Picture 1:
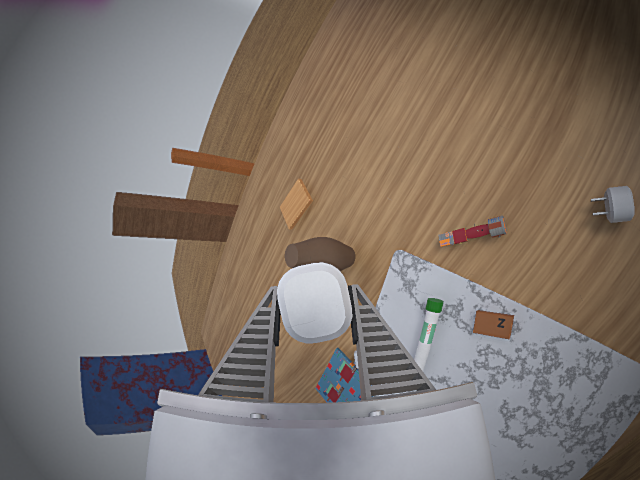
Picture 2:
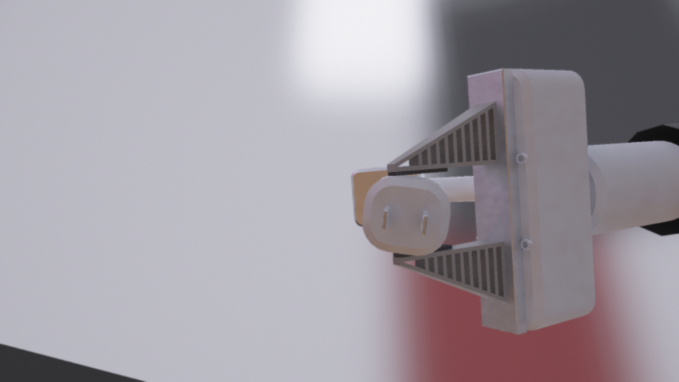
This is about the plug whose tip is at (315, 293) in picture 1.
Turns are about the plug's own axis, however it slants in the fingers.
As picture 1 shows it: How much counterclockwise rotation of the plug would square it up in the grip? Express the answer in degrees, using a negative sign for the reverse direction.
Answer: -11
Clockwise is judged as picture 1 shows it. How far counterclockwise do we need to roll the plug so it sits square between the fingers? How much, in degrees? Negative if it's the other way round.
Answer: -11
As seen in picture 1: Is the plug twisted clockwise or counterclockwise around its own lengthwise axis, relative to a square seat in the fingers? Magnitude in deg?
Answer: Counterclockwise, 11°
